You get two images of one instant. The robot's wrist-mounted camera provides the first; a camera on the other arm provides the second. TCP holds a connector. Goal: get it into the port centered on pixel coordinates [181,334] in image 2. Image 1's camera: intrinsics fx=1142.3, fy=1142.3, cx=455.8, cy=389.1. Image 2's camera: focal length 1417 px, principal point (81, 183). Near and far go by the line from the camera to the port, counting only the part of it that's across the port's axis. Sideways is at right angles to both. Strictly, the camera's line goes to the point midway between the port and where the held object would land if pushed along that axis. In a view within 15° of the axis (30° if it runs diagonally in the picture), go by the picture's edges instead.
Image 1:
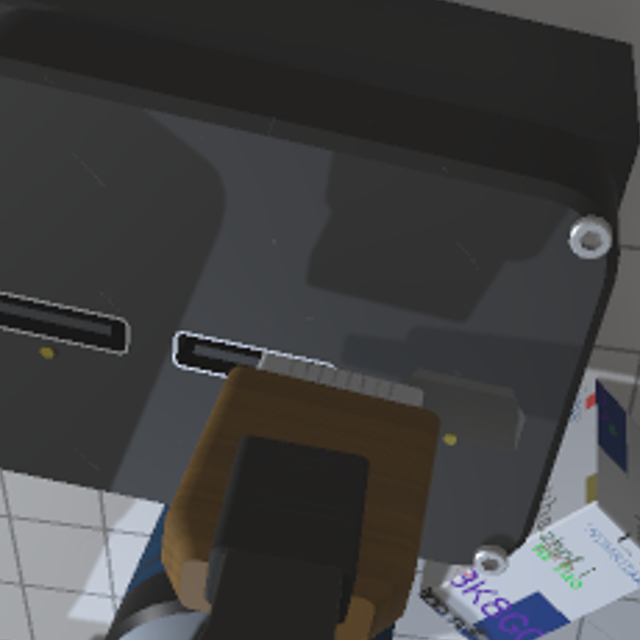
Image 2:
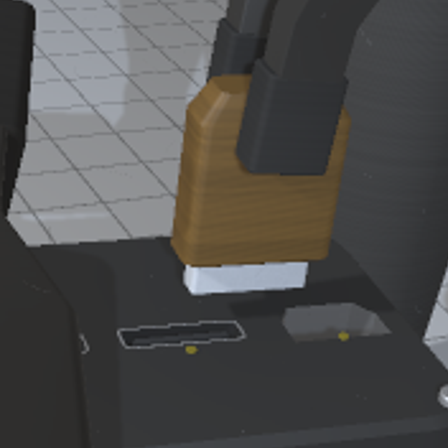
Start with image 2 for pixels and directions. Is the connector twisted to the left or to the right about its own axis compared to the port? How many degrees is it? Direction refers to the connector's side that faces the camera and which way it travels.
Left, 1.5 degrees
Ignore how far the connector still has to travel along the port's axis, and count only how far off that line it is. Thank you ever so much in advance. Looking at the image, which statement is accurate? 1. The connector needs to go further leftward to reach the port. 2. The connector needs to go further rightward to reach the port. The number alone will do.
1
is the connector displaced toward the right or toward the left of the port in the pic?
toward the right
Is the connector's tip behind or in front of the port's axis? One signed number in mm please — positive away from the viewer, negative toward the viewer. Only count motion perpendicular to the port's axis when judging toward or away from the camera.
+10.4
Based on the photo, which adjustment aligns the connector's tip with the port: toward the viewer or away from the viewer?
Toward
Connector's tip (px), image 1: (341, 385)
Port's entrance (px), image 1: (254, 365)
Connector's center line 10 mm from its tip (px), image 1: (328, 427)
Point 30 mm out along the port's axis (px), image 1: (200, 495)
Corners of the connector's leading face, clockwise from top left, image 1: (263, 350), (425, 388), (417, 419), (258, 381)
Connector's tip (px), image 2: (244, 284)
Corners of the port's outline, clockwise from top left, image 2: (118, 330), (234, 321), (244, 337), (126, 347)
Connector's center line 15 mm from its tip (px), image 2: (253, 217)
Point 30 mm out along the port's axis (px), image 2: (198, 197)
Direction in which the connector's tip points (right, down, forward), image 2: [-0.07, 0.89, 0.45]
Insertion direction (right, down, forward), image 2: [-0.07, 0.89, 0.45]
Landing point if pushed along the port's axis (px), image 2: (239, 314)
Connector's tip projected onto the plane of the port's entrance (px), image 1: (349, 357)
